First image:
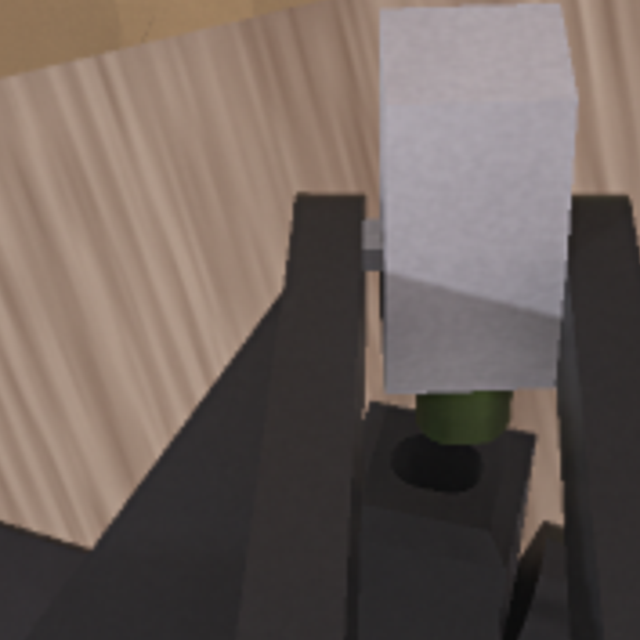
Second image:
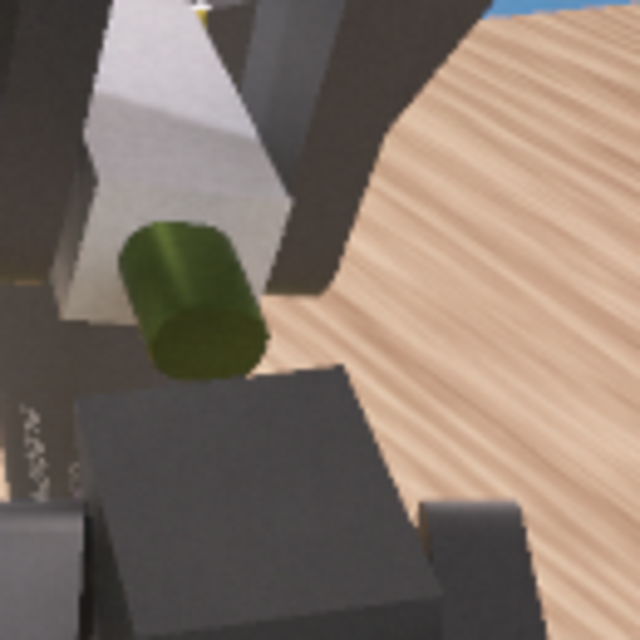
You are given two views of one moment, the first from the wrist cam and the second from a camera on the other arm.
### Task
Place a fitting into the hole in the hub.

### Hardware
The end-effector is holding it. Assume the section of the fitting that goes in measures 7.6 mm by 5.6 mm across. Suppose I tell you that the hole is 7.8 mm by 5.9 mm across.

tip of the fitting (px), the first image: (463, 417)
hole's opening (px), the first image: (437, 463)
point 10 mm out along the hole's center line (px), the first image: (444, 381)
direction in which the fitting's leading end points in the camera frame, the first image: [0.00, 0.72, 0.70]
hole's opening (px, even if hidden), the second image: (206, 475)
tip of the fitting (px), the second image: (210, 346)
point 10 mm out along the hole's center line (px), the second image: (175, 380)
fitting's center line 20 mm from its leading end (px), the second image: (142, 173)
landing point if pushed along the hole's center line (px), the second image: (241, 433)
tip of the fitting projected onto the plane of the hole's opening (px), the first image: (455, 492)
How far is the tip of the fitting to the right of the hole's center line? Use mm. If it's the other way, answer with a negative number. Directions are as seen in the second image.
2.7
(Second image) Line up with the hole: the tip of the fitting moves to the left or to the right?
left
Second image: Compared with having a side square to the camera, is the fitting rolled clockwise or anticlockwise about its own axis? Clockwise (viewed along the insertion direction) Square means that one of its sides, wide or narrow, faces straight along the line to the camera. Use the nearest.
anticlockwise
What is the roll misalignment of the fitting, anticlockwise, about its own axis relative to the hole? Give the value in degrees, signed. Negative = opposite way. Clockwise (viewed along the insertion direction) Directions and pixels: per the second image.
16
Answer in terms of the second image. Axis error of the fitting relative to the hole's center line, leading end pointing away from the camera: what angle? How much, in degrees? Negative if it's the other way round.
4
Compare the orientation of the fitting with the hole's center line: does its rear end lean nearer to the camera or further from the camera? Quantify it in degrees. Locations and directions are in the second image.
4 degrees nearer
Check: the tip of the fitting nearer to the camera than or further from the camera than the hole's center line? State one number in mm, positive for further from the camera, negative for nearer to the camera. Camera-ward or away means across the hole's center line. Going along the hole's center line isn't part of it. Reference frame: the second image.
-2.1
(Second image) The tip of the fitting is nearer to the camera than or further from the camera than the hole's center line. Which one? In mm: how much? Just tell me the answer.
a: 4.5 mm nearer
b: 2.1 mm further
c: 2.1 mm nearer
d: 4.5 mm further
c
